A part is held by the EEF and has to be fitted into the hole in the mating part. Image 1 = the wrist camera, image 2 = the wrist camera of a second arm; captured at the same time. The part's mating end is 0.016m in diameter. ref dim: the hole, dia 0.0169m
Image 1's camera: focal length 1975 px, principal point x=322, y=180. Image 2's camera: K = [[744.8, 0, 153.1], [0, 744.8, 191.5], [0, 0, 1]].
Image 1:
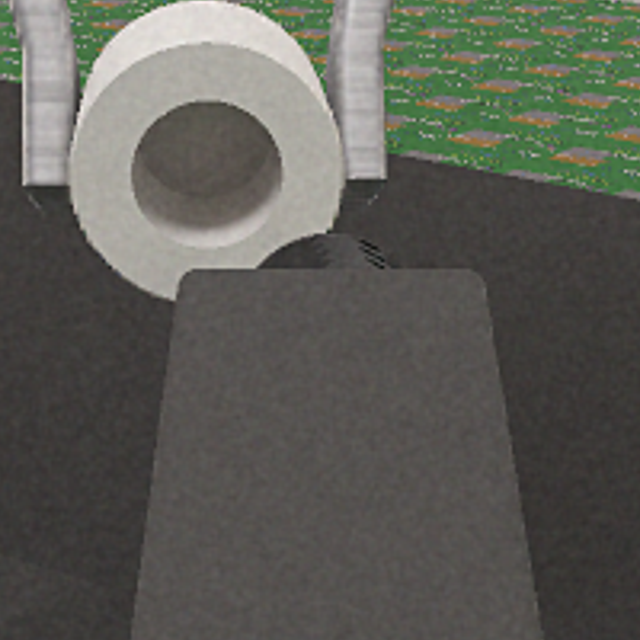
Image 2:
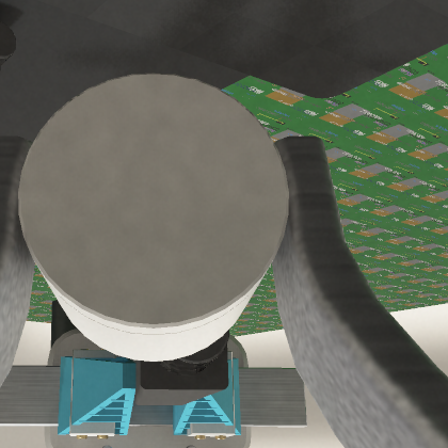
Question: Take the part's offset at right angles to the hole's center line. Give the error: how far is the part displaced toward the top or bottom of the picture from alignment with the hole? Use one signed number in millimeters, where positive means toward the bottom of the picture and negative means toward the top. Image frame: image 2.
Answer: +1.0 mm

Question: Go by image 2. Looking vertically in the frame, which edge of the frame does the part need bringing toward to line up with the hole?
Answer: The top edge

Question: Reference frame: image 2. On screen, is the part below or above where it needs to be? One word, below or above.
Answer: below

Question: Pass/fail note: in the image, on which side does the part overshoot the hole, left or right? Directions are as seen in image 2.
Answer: Right

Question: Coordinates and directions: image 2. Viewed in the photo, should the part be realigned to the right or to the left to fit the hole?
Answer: Left

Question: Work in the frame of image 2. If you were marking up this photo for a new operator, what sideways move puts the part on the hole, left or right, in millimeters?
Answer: Left, 9.3 mm

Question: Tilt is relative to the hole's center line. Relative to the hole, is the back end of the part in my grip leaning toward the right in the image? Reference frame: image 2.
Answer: No

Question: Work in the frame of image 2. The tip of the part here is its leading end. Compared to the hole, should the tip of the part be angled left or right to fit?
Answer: Left.
